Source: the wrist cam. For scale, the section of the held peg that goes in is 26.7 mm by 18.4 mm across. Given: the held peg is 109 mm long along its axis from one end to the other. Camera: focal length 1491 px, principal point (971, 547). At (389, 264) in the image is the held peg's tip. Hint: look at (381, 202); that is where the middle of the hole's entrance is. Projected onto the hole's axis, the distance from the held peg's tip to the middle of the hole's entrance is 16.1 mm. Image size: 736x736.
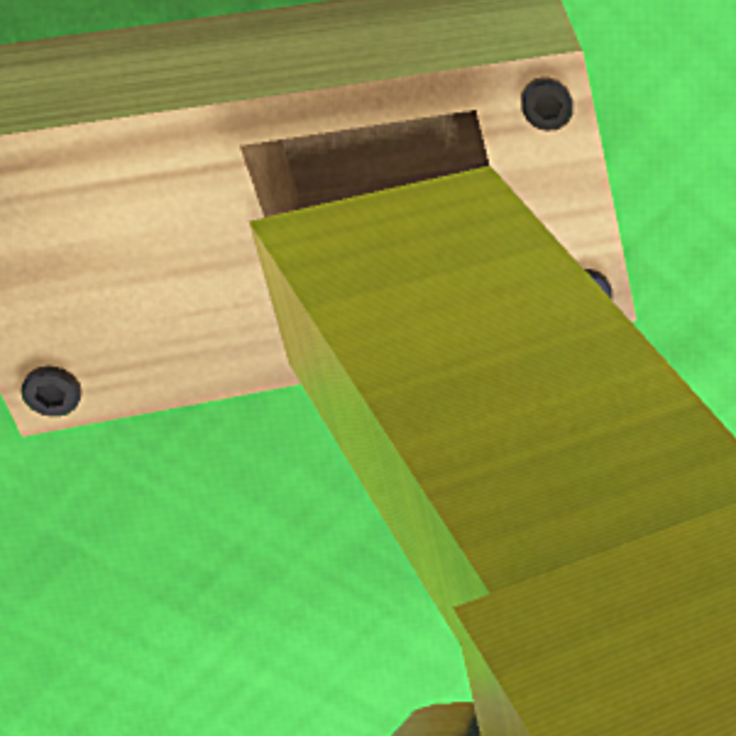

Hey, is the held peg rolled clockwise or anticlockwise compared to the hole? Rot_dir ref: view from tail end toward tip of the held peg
Clockwise
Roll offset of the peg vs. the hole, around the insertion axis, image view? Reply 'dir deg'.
cw 3
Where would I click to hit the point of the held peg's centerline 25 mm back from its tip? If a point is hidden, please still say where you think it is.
(472, 376)
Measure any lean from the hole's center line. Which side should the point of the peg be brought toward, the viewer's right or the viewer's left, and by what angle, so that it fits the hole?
The viewer's right, 18°
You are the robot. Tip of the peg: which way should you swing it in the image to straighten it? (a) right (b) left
a
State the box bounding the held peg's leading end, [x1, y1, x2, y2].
[248, 165, 512, 363]
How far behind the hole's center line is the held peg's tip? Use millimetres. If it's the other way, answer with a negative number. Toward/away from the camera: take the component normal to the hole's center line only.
1
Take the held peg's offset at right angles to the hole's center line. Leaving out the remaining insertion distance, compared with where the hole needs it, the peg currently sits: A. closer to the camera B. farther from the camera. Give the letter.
B
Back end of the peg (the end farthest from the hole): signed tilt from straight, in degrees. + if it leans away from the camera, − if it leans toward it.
6°
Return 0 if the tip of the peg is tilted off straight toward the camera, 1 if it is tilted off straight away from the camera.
0
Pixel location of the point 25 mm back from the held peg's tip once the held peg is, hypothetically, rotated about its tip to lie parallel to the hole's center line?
(393, 360)
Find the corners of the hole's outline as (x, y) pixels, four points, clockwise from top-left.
(239, 145), (476, 109), (511, 253), (289, 292)
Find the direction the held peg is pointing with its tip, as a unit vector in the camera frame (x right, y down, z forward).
[-0.57, -0.58, 0.58]
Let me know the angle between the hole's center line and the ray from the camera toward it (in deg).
20
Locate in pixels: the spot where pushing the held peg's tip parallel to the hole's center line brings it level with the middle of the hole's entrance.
(387, 213)
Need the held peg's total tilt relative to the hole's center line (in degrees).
19
